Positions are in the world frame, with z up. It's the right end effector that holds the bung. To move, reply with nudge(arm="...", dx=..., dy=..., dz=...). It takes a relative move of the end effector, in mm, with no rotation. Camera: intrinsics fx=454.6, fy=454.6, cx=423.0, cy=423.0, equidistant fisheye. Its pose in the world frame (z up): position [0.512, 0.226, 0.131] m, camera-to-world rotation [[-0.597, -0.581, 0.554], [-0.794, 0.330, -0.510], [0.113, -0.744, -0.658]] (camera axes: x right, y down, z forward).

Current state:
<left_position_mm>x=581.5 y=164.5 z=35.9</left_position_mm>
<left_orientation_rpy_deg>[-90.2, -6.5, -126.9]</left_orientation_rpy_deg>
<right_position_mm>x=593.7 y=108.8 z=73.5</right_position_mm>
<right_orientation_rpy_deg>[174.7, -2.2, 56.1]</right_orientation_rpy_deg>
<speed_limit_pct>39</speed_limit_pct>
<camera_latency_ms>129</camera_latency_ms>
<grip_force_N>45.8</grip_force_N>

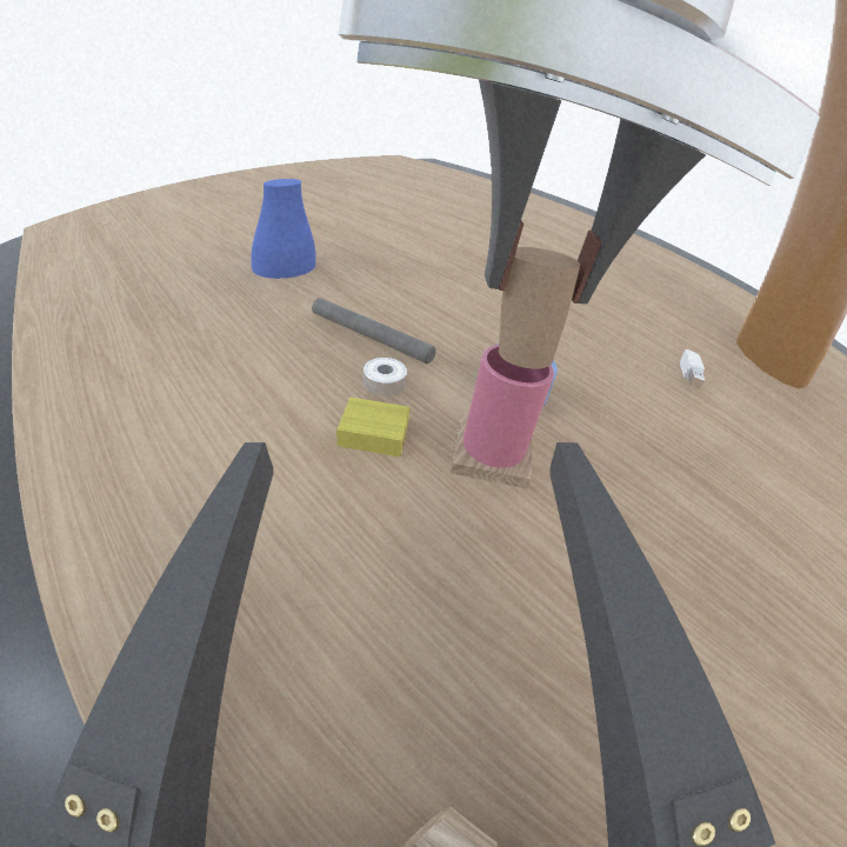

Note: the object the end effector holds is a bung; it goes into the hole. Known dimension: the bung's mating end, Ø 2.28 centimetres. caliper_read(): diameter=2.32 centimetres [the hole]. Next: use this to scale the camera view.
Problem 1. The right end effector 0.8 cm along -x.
nudge(arm="right", dx=-8.0, dy=0.0, dz=0.0)

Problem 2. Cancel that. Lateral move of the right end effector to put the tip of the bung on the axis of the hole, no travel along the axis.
nudge(arm="right", dx=0.7, dy=2.0, dz=0.0)

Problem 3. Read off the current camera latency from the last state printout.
129 ms
